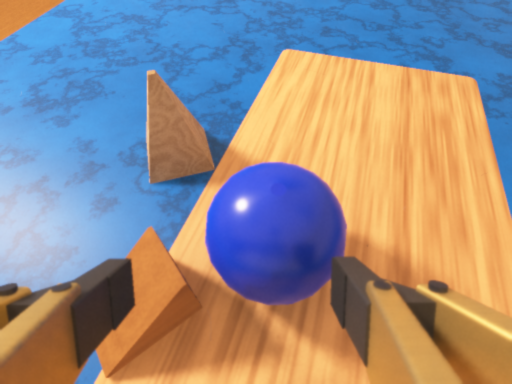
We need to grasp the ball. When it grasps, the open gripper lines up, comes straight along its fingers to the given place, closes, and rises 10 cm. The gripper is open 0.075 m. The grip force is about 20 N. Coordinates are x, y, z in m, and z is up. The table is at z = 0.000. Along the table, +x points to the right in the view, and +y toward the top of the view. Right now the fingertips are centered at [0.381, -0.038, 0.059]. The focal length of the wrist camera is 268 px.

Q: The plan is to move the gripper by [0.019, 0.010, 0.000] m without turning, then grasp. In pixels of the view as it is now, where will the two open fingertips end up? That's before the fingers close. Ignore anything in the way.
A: [186, 256] and [373, 254]

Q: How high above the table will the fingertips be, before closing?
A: 0.059 m

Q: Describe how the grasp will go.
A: It slips out as the fingers close.
